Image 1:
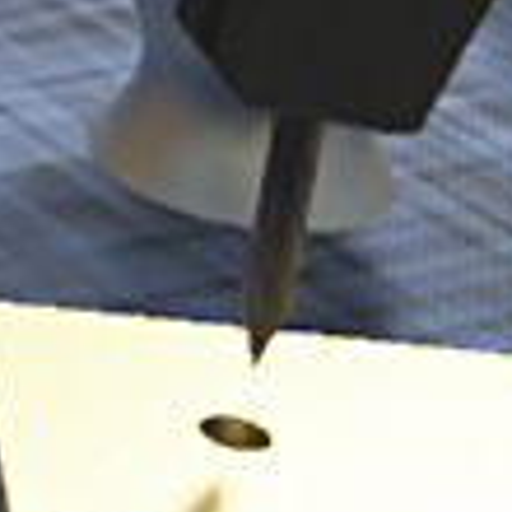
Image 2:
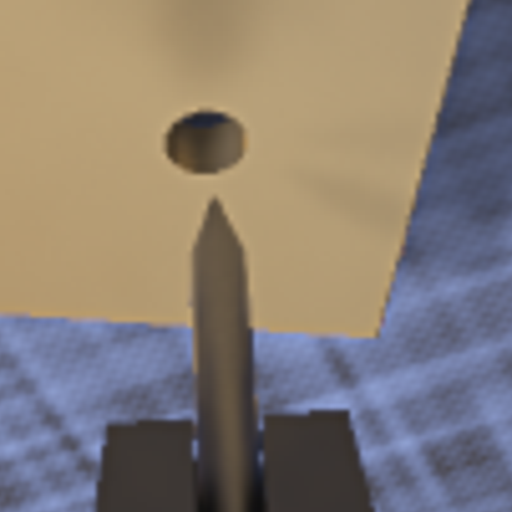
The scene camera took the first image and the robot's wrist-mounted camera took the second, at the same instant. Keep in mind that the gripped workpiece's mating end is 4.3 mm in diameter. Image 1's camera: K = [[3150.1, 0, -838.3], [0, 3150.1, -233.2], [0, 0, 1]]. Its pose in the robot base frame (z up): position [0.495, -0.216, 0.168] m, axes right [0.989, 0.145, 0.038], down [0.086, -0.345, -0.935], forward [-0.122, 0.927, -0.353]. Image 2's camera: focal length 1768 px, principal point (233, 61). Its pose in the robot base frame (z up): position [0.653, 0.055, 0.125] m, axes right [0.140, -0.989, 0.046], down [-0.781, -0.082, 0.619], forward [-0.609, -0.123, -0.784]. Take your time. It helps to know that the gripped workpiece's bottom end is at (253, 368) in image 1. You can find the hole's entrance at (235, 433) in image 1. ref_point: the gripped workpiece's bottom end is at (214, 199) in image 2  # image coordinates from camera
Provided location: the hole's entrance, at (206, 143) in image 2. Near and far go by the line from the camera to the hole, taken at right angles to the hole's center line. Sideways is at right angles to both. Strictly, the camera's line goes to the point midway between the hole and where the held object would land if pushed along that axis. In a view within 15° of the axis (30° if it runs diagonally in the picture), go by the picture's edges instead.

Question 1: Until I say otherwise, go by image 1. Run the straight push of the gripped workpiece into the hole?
Yes. It's lined up and straight, so push it straight in.
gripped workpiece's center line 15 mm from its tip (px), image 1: (281, 218)
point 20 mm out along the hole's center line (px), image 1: (271, 236)
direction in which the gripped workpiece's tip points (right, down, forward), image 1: [-0.04, 0.93, 0.35]
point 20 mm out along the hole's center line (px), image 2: (215, 326)
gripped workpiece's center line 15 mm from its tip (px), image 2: (223, 343)
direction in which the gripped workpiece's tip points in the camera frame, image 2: [-0.05, -0.62, 0.78]
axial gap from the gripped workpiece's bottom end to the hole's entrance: 7 mm
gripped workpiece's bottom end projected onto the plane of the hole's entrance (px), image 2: (211, 139)
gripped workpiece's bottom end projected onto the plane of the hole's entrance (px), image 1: (240, 436)
